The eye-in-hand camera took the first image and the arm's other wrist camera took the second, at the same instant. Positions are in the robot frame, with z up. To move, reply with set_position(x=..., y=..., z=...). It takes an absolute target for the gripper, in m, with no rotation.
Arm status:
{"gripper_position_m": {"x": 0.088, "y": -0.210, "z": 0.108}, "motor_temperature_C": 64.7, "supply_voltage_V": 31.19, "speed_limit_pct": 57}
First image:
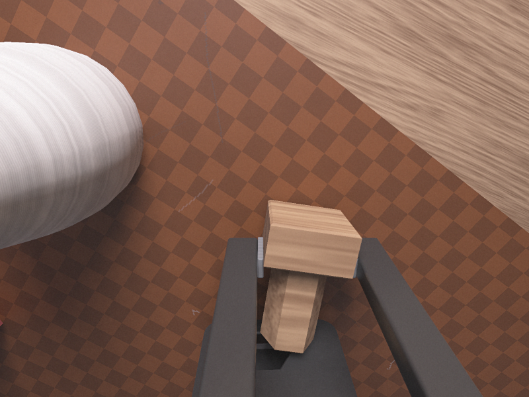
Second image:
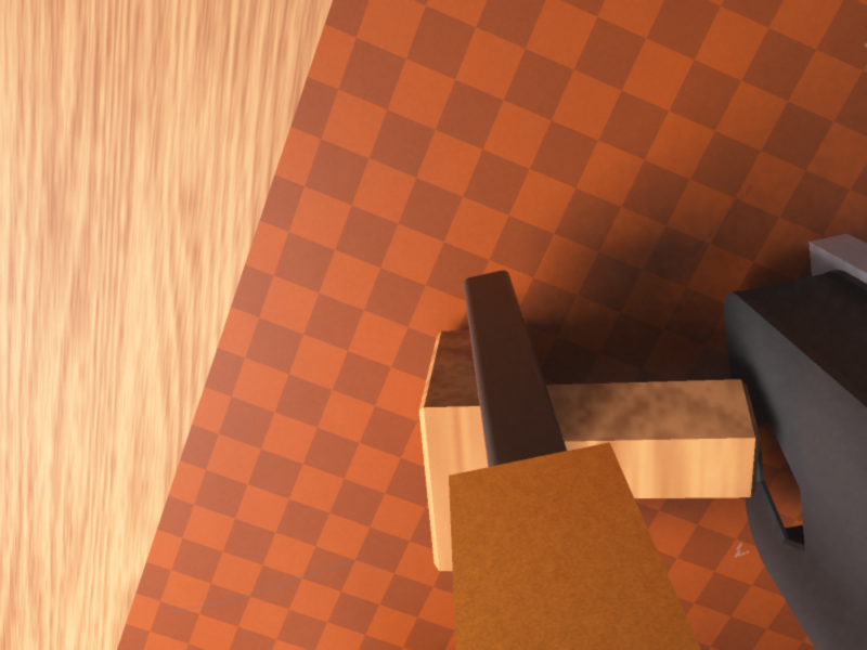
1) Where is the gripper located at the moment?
{"x": 0.088, "y": -0.210, "z": 0.108}
